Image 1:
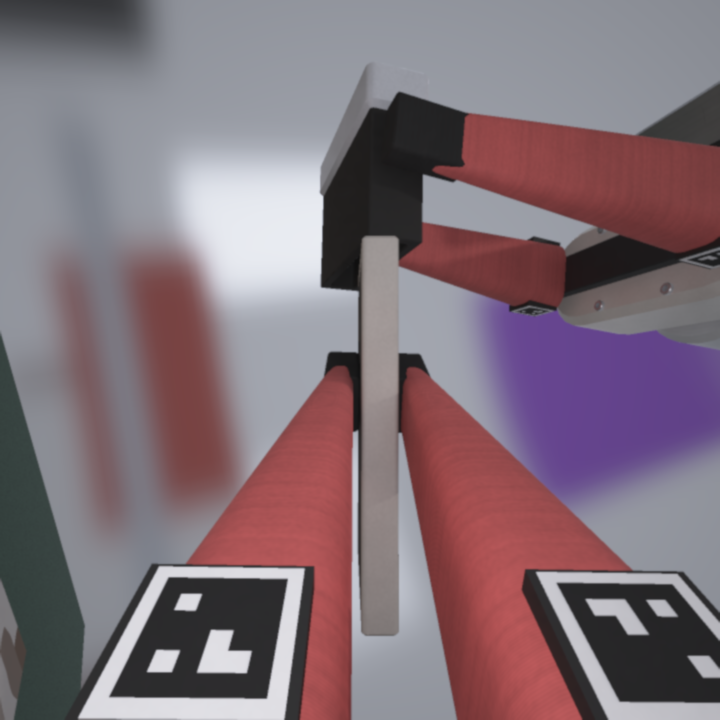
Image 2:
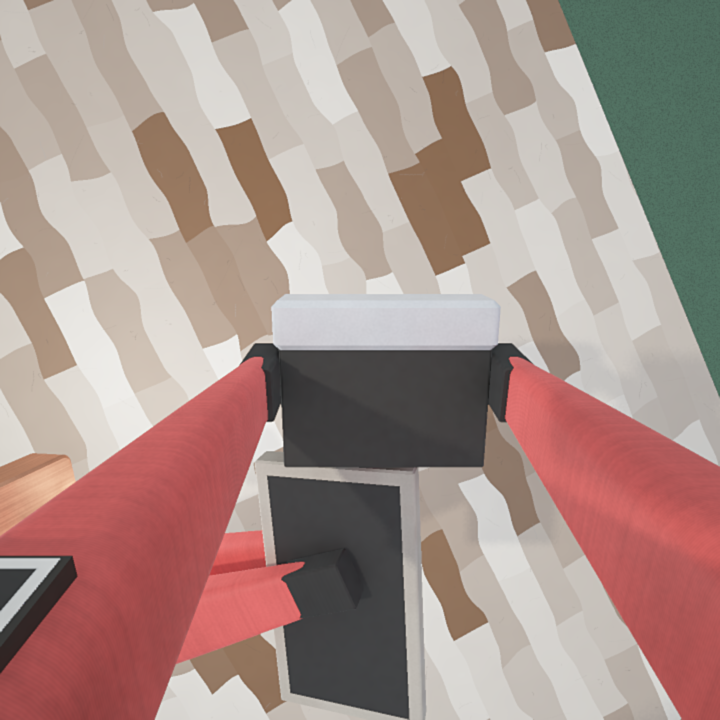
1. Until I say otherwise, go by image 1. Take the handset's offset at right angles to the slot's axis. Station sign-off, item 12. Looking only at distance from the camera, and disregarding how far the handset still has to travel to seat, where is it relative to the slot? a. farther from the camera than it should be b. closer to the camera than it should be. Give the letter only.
b
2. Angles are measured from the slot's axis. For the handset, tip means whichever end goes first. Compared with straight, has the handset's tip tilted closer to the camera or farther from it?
Closer to the camera.
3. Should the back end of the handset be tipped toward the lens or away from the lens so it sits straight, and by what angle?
Toward the lens, 3.8°
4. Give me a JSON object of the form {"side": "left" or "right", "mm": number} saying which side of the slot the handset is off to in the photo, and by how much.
{"side": "right", "mm": 4}
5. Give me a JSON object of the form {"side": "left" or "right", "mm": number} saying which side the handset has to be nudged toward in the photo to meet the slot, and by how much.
{"side": "left", "mm": 4}
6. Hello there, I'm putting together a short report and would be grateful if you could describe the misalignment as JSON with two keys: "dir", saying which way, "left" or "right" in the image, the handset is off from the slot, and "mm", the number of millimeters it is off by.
{"dir": "right", "mm": 4}
